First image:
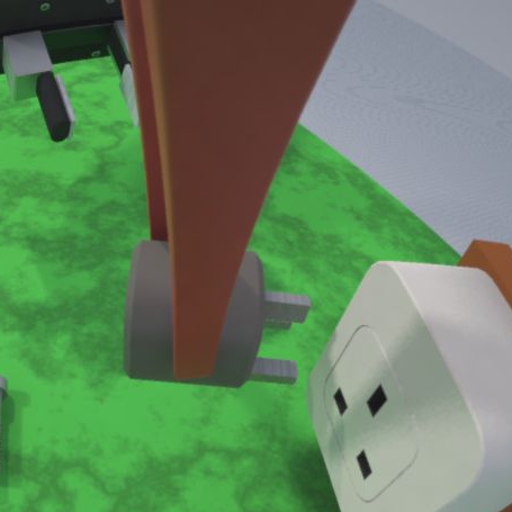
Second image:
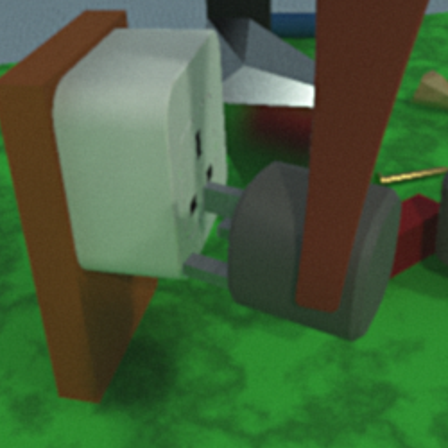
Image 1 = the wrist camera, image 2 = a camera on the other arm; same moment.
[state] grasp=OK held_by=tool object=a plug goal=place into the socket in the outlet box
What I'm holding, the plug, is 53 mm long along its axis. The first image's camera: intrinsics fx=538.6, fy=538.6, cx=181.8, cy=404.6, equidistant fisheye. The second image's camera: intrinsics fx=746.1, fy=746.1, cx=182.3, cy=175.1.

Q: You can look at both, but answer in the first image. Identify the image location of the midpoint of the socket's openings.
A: (365, 415)

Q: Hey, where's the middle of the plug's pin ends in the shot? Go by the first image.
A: (300, 326)

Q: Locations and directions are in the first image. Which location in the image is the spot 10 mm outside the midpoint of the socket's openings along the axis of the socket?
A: (335, 418)

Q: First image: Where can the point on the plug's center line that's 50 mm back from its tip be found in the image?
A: (137, 309)

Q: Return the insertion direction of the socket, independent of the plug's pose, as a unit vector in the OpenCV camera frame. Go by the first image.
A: [0.97, -0.07, 0.23]

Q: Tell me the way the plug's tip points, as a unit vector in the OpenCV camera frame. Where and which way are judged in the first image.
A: [0.99, 0.08, 0.06]

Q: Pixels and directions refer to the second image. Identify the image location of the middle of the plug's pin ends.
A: (204, 217)

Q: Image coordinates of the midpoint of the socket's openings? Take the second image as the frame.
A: (199, 164)

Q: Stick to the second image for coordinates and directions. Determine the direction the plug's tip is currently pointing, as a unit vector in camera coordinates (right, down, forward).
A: [-0.88, -0.23, 0.42]

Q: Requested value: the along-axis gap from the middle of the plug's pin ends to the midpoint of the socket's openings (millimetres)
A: 10.0 mm

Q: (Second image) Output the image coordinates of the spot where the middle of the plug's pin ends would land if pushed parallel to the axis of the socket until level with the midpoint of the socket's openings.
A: (172, 214)

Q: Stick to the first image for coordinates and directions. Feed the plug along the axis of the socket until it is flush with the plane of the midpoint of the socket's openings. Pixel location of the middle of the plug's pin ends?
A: (329, 325)

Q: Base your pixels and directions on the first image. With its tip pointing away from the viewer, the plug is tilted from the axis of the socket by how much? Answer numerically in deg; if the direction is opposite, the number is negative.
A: -11

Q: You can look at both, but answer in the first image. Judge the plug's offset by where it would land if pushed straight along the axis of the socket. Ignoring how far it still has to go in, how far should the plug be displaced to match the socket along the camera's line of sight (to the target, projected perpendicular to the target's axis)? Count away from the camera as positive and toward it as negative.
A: -18.5 mm

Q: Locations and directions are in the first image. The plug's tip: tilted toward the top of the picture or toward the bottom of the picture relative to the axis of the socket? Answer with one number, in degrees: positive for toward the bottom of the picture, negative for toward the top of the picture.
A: +8

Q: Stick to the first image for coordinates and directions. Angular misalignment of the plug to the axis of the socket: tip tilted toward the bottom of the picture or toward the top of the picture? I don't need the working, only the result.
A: Down

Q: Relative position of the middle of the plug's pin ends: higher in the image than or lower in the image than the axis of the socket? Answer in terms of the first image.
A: Higher

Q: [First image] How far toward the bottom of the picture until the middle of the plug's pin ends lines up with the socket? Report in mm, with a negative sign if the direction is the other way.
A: +27.3

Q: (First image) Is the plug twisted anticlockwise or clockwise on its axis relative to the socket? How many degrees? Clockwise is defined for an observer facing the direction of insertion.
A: Clockwise, 1°

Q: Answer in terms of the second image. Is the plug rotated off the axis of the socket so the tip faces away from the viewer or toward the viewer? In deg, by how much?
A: Away, 9°

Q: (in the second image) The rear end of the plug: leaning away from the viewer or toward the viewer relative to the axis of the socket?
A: Toward
